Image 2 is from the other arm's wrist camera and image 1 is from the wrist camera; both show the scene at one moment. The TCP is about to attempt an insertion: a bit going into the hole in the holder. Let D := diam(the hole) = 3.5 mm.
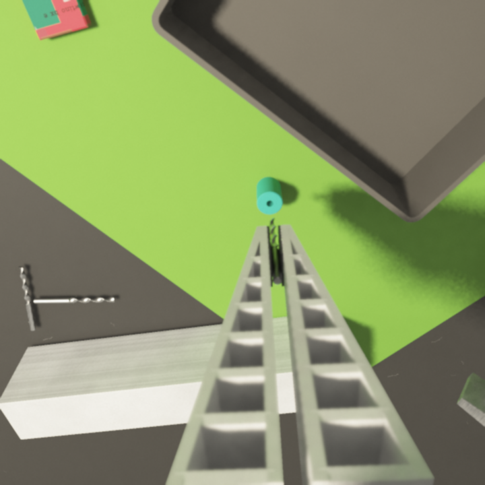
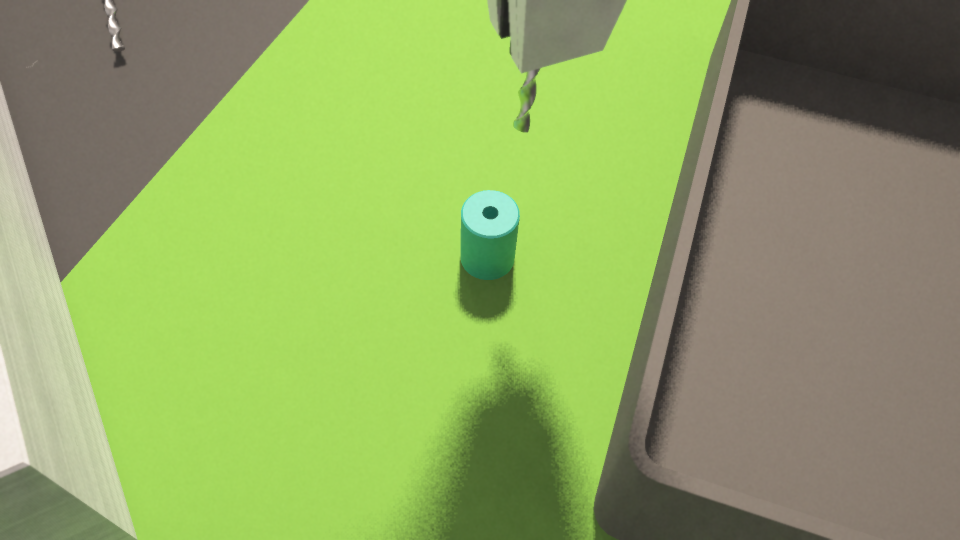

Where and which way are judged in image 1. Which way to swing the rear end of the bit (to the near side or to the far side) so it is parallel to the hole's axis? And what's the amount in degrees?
4 deg to the far side
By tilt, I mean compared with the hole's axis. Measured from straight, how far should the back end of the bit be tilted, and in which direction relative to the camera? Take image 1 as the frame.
4°, away from the camera
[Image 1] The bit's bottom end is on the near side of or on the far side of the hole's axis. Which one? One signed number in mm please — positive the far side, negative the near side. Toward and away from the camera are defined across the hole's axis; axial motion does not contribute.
-4.9
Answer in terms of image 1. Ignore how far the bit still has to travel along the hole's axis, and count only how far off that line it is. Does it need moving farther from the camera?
Yes.
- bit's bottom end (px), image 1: (272, 220)
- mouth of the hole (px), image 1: (269, 203)
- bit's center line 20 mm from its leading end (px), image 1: (274, 242)
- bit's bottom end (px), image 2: (520, 128)
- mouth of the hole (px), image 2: (490, 212)
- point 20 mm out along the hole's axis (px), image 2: (494, 151)
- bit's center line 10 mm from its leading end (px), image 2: (527, 89)
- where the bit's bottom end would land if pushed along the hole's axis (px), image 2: (512, 206)
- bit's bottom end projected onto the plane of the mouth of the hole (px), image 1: (270, 194)
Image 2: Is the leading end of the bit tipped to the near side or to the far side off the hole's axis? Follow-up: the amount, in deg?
2 deg to the near side
